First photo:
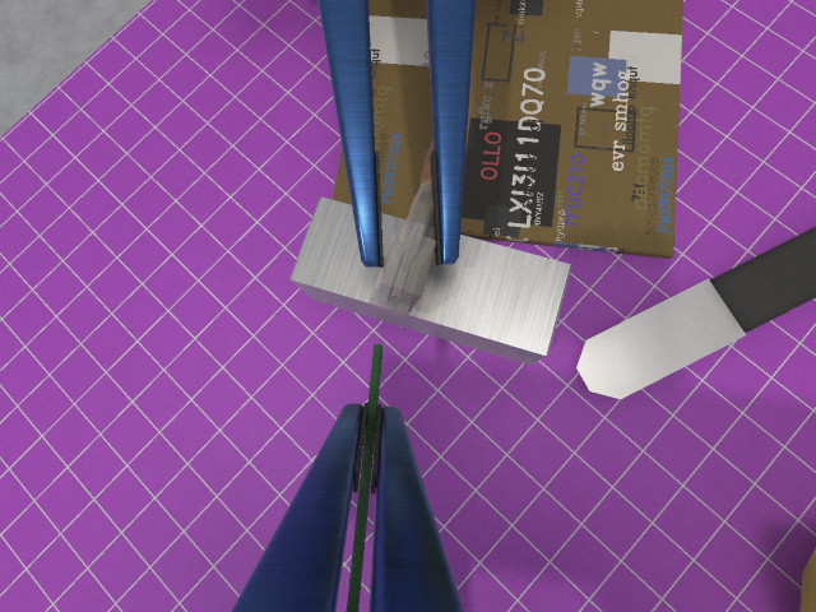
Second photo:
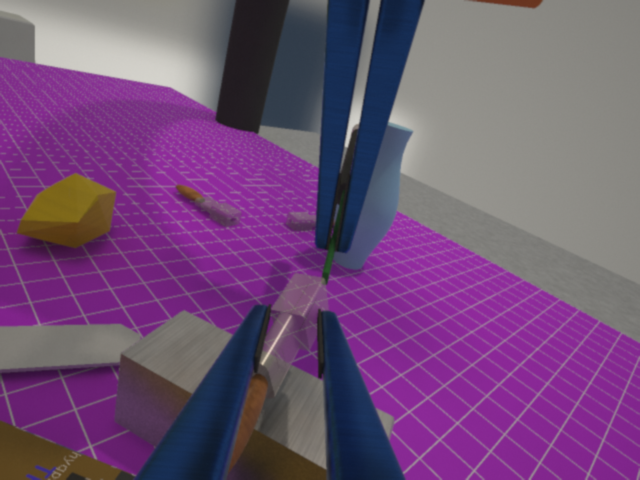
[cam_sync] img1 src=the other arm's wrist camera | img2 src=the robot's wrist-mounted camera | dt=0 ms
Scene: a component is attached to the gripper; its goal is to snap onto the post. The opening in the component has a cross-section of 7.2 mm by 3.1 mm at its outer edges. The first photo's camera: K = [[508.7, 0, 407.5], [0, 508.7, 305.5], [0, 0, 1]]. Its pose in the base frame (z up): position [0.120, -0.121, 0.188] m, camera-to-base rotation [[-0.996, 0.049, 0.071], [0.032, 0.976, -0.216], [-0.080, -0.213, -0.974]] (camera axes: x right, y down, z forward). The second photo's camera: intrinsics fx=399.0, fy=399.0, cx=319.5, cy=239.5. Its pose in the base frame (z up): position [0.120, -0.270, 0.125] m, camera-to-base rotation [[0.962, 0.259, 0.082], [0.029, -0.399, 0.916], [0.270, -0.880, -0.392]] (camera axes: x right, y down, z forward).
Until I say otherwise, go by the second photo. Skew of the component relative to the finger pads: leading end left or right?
right
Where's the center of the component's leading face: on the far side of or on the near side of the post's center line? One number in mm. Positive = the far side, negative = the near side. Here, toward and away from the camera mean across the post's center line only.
-4
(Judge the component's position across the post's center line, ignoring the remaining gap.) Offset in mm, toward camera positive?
4 mm
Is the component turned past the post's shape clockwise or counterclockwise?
counterclockwise
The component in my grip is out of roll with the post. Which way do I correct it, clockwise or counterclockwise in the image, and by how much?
Clockwise, by 11°.
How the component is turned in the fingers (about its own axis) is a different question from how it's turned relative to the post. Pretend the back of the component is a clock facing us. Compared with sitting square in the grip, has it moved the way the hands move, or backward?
It has moved backward, 13°.
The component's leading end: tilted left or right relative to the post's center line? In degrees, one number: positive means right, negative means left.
+11
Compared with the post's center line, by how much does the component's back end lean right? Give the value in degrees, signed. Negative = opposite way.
-11
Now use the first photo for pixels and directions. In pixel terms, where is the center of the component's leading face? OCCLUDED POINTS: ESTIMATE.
(393, 301)
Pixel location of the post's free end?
(378, 348)
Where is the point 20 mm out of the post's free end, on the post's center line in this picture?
(384, 283)
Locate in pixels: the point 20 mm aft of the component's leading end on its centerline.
(412, 242)
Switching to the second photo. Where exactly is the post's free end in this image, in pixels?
(324, 278)
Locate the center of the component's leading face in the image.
(312, 292)
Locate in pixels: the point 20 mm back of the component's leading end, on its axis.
(287, 334)
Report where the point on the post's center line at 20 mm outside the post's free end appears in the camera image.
(315, 319)
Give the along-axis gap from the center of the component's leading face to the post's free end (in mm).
12 mm
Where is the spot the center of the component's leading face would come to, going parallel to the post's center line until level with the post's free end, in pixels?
(318, 268)
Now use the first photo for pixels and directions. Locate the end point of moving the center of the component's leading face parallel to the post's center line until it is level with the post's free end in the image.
(389, 343)
